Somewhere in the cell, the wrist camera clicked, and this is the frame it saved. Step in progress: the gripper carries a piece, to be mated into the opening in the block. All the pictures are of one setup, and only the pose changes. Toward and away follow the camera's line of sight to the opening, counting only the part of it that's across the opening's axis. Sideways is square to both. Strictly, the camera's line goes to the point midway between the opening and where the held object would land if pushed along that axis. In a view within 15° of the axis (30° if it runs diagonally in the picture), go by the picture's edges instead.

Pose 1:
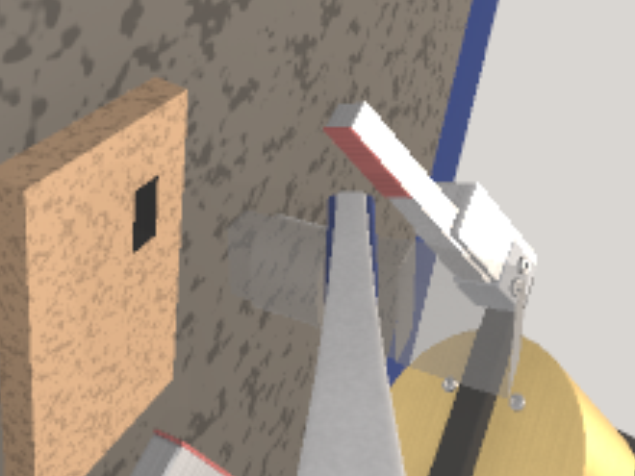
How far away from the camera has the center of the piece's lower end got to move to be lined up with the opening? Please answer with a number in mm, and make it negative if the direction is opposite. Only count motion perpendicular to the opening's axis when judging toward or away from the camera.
-1.1
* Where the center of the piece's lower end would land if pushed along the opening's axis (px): [151, 209]

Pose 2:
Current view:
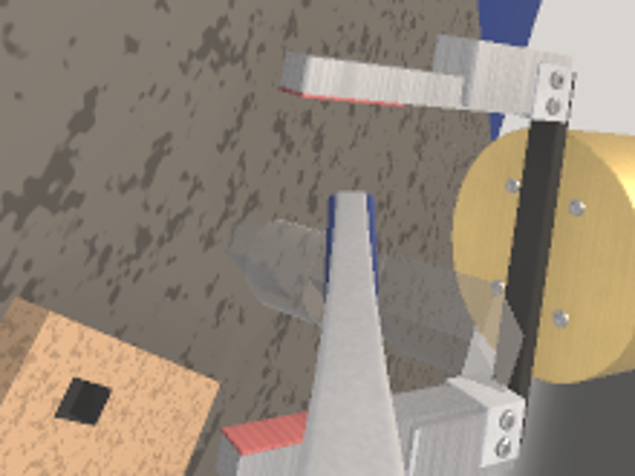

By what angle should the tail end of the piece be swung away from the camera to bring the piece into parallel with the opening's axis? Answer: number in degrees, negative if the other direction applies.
11
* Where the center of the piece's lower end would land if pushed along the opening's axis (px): [159, 223]

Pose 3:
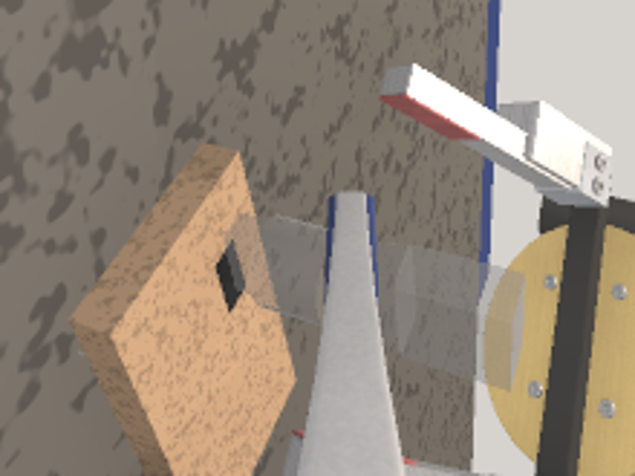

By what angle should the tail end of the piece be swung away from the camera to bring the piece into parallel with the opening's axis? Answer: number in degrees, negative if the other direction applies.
0

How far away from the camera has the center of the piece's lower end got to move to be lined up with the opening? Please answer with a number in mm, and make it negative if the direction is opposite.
7.5
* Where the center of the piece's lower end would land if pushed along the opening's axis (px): [222, 246]

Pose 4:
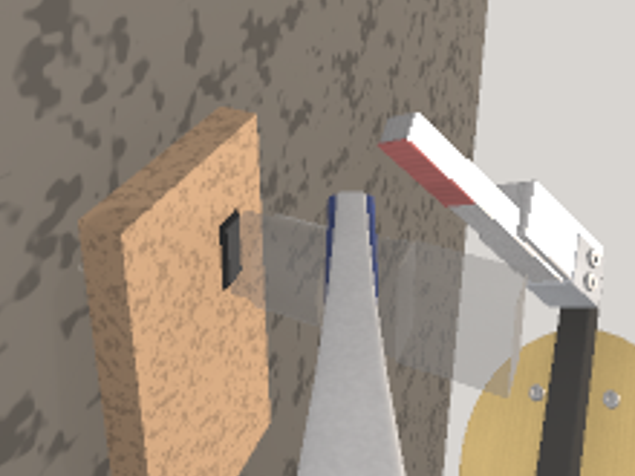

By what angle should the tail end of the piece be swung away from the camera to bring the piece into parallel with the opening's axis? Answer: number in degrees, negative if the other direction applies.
0

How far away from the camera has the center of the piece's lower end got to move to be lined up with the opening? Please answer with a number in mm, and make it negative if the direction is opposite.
0.0
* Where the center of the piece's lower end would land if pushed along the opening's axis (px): [230, 249]
